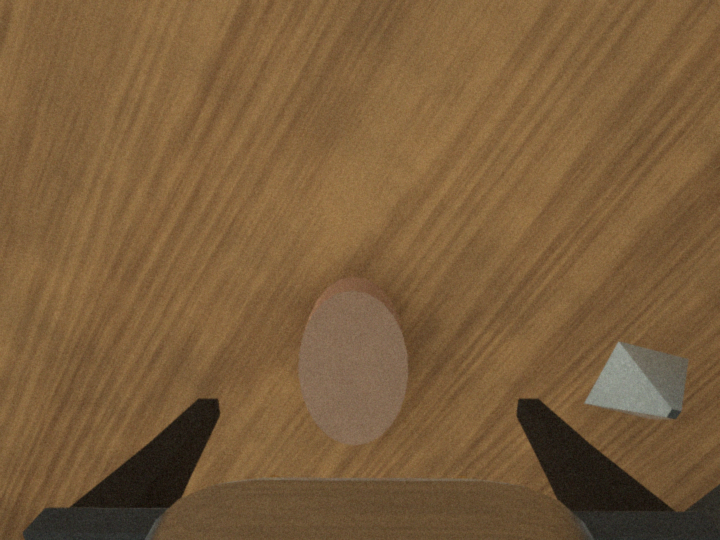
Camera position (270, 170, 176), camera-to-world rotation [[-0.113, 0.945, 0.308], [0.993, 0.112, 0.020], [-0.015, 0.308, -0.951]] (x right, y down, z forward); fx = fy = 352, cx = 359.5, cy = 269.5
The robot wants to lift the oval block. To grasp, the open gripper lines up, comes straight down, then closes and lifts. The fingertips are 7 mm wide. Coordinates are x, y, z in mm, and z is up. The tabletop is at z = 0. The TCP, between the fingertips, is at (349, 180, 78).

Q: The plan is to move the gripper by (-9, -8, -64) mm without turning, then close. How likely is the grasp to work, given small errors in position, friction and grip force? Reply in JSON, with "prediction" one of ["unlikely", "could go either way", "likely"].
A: {"prediction": "could go either way"}

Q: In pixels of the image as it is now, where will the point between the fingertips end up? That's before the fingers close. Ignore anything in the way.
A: (353, 302)

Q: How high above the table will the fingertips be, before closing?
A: 13 mm

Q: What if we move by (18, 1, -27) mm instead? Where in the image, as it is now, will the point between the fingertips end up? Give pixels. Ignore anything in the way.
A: (364, 398)

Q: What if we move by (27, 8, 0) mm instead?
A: (378, 471)
